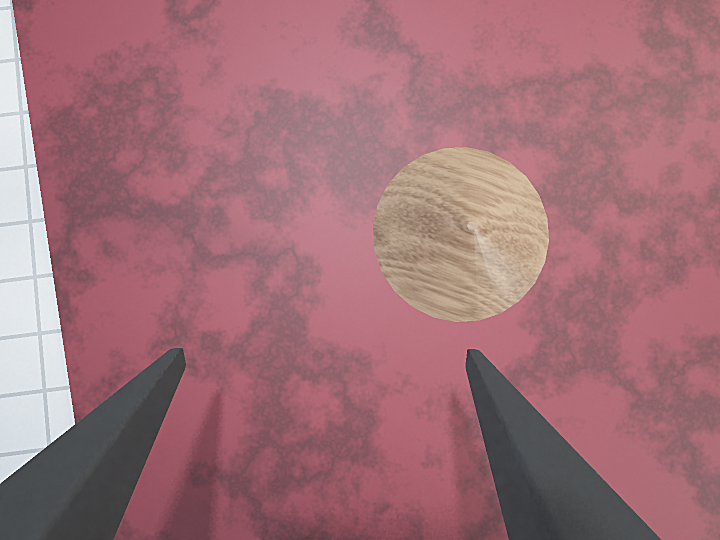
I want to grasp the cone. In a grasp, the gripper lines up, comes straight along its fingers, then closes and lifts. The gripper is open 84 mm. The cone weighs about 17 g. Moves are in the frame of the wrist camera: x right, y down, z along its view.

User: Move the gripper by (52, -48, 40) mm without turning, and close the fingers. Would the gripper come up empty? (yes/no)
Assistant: yes

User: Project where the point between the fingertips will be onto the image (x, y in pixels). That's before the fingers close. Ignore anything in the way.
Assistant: (469, 212)
